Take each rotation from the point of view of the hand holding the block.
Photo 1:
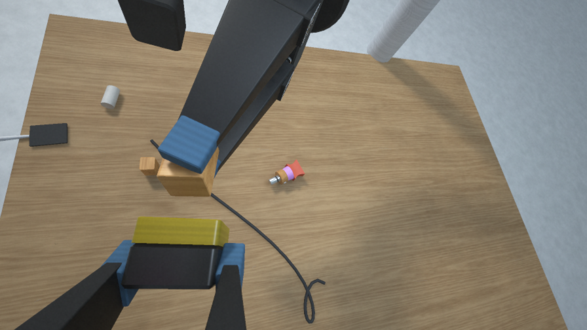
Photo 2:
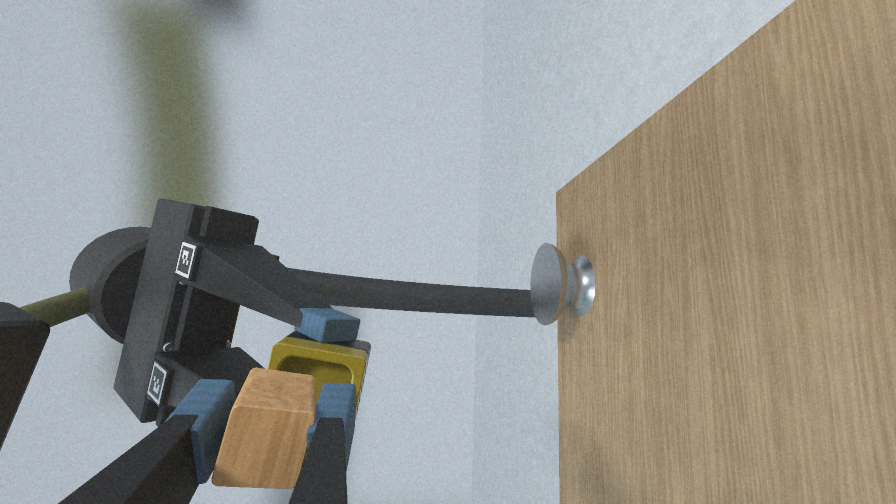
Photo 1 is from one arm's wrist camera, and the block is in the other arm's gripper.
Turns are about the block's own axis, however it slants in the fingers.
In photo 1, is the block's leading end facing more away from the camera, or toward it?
Toward

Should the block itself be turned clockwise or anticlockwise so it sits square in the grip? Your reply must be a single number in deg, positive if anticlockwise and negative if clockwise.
11
